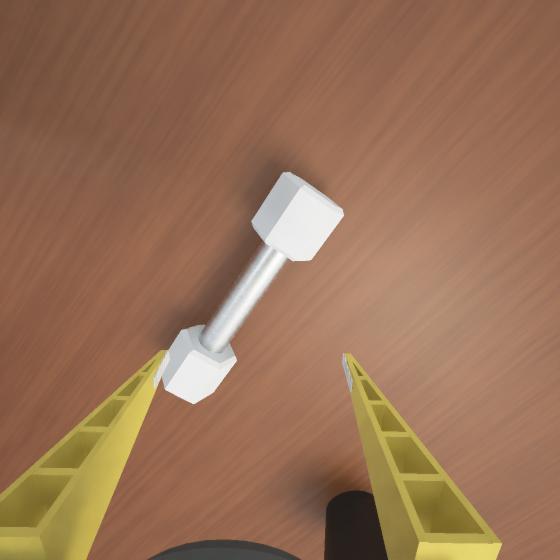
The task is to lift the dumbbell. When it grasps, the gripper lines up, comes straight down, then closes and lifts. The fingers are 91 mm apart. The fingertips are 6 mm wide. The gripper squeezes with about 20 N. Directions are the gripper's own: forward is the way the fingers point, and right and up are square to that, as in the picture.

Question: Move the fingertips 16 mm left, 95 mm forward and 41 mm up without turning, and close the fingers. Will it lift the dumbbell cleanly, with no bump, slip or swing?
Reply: No.

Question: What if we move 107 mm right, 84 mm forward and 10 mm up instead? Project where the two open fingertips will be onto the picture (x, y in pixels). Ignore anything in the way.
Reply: (347, 281) and (469, 283)

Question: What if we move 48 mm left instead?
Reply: (78, 353) and (252, 356)

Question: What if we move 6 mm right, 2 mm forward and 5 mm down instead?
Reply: (183, 360) and (353, 363)

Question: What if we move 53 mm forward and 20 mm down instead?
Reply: (194, 335) and (327, 338)
